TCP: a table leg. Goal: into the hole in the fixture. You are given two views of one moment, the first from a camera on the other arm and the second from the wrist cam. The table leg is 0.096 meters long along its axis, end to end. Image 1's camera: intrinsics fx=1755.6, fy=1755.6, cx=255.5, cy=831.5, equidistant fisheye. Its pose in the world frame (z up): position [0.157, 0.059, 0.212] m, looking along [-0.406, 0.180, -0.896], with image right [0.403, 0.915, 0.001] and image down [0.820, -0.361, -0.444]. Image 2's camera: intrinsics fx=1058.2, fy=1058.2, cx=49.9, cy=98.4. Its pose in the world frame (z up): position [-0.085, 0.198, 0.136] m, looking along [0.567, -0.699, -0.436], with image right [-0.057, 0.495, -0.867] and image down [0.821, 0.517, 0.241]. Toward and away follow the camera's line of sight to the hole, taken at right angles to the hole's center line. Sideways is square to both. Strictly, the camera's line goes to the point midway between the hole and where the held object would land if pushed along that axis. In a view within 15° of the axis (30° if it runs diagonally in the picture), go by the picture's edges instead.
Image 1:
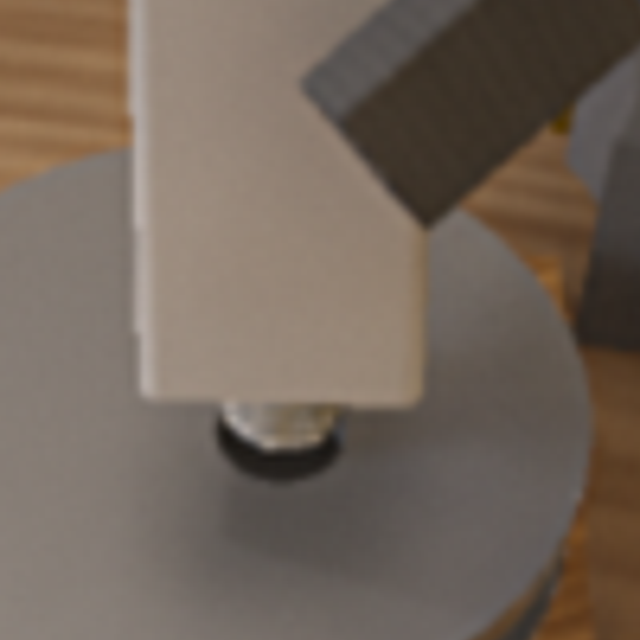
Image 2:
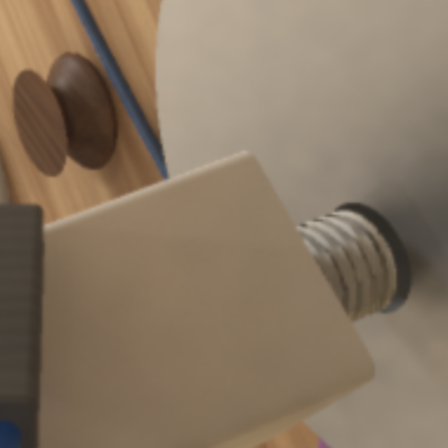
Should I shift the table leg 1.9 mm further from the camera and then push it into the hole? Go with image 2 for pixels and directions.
Yes. It's already straight, so go ahead.
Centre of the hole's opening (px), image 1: (281, 431)
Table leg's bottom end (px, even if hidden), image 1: (283, 405)
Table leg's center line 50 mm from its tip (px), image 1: (286, 113)
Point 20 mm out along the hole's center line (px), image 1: (283, 329)
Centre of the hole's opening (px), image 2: (366, 257)
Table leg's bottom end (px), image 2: (358, 260)
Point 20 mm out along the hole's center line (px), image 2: (263, 300)
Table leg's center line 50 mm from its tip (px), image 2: (68, 376)
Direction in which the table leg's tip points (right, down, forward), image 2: [0.87, -0.23, 0.44]
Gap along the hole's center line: 3.0 mm
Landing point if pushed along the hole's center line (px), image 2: (373, 253)
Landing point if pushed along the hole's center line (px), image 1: (283, 420)
